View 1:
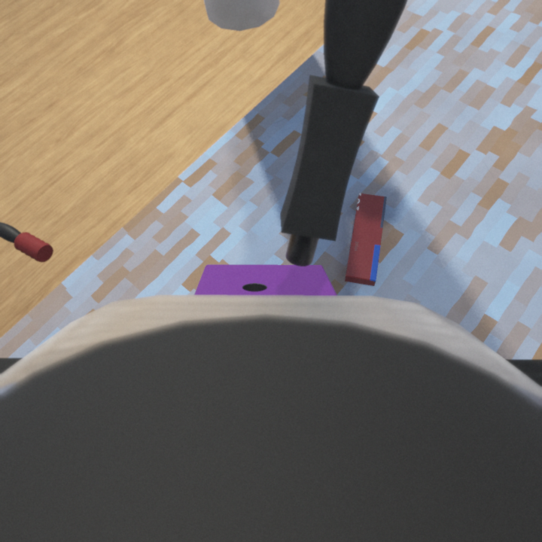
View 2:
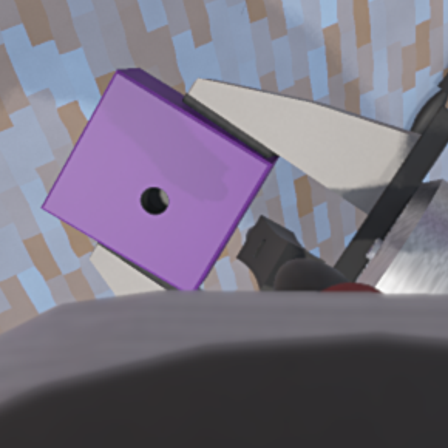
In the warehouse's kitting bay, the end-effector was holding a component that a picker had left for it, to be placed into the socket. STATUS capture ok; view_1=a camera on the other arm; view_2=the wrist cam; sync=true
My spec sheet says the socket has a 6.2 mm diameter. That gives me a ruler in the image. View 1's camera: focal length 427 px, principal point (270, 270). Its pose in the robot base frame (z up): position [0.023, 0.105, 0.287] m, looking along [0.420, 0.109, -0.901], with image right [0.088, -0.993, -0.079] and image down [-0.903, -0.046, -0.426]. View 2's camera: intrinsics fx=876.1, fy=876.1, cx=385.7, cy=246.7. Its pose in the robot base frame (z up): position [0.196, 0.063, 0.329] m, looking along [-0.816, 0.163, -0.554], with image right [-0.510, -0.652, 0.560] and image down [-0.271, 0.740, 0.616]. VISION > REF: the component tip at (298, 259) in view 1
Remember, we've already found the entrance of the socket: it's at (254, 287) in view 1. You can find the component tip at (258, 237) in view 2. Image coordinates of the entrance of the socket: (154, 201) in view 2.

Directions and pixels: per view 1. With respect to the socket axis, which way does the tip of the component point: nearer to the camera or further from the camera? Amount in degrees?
16 deg further
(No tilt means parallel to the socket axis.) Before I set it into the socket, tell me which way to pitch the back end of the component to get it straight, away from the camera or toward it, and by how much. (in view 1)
Away from the camera by 16°
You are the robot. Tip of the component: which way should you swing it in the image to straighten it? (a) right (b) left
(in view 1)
a
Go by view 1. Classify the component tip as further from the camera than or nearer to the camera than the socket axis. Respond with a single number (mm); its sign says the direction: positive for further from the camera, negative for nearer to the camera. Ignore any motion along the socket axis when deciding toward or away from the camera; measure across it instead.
-23.6
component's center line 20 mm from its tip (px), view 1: (323, 162)
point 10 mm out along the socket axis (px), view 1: (254, 250)
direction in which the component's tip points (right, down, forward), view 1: [-0.18, 0.82, 0.54]
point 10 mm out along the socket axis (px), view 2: (142, 208)
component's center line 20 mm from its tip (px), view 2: (278, 259)
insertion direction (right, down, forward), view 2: [-0.01, -0.22, 0.98]
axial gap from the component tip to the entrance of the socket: 14.6 mm
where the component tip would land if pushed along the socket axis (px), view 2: (266, 223)
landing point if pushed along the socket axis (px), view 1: (296, 326)
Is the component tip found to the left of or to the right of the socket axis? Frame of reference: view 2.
right
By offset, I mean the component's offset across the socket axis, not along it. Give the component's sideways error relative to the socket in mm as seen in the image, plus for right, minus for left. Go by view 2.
+25.0 mm
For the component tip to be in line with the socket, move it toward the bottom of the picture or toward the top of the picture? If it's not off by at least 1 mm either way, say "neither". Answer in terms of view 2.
up
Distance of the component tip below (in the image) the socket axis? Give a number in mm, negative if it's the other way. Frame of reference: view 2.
5.3
